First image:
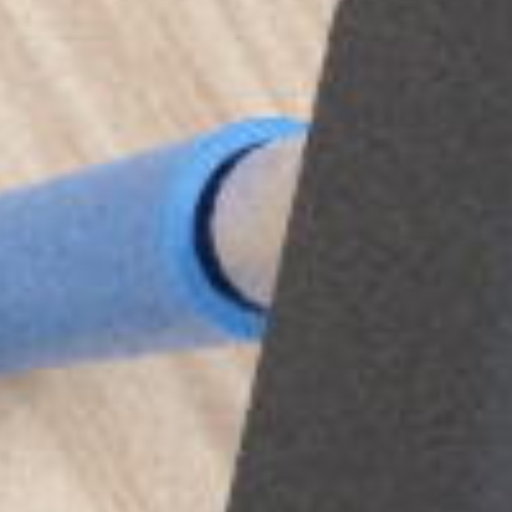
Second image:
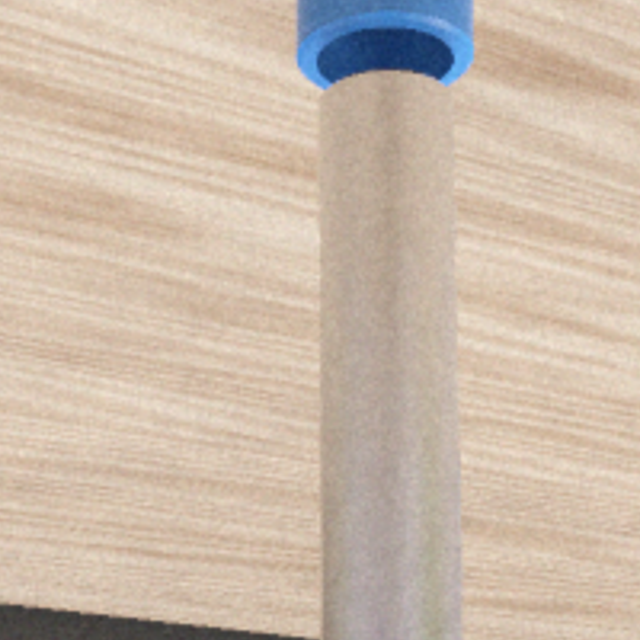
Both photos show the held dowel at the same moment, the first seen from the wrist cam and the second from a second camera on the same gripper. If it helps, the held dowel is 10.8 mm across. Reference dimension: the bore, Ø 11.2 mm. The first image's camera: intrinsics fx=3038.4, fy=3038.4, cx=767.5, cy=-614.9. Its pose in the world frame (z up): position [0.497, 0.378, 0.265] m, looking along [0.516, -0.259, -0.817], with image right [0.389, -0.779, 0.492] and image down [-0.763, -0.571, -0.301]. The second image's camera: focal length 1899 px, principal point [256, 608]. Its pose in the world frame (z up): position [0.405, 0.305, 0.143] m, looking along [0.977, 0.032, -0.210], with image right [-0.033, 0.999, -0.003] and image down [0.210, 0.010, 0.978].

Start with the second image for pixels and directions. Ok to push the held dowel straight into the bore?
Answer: Yes. It's lined up and straight, so push it straight in.
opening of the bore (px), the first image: [272, 227]
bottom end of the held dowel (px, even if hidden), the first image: [289, 225]
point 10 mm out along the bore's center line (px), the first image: [328, 215]
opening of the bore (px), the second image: [385, 62]
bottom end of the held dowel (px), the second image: [385, 97]
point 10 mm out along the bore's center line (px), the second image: [386, 176]
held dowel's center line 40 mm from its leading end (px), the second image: [391, 580]
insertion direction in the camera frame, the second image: [0.00, -0.98, 0.21]
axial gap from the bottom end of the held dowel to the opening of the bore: 3 mm
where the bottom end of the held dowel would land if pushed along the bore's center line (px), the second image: [385, 61]
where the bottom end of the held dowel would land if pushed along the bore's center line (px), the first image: [271, 228]
